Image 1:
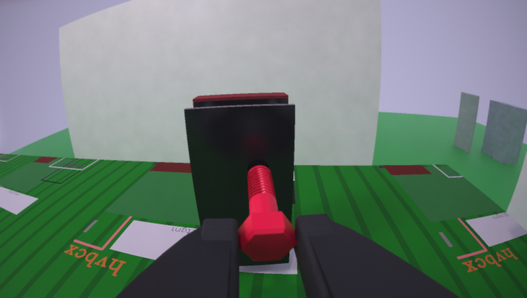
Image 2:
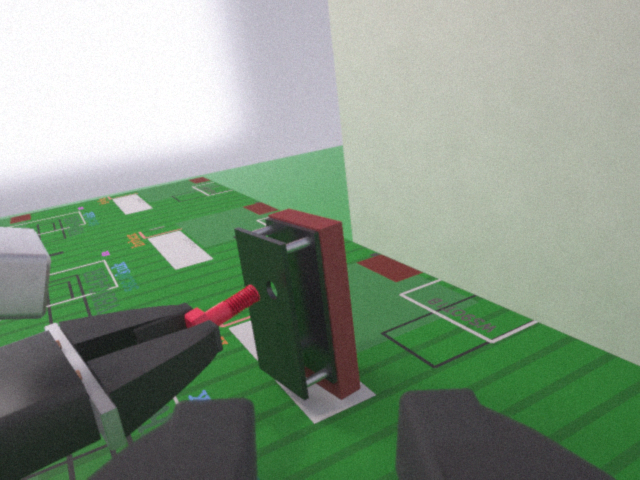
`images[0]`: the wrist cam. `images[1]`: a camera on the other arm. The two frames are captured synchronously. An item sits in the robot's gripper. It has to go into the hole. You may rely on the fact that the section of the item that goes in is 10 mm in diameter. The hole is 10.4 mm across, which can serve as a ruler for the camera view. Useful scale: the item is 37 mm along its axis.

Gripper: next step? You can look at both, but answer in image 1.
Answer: Tilt the item's rear end 10 deg to the near side, pivoting on its tip. Shift the item 2.5 mm to the far side. Then slide it straight in.
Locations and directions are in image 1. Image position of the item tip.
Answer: (259, 174)
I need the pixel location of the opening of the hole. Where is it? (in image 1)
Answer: (258, 170)
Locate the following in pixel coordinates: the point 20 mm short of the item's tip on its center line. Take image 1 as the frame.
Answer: (263, 208)
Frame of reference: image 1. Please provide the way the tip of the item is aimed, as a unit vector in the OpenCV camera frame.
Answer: [-0.08, -0.50, 0.86]
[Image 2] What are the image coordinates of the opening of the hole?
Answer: (271, 290)
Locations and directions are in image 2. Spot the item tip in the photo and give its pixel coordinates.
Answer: (254, 292)
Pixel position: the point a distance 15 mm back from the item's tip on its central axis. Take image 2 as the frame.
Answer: (230, 307)
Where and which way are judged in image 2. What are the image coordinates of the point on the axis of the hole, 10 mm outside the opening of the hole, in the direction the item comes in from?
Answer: (255, 296)
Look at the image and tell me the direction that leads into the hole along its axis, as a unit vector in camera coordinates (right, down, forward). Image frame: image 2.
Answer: [0.78, -0.29, 0.55]
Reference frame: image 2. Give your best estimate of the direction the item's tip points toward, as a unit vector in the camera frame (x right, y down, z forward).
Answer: [0.74, -0.46, 0.49]
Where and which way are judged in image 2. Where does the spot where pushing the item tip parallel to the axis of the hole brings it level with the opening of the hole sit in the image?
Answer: (270, 286)
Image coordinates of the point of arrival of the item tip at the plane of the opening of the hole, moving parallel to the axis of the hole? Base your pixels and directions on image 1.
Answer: (258, 165)
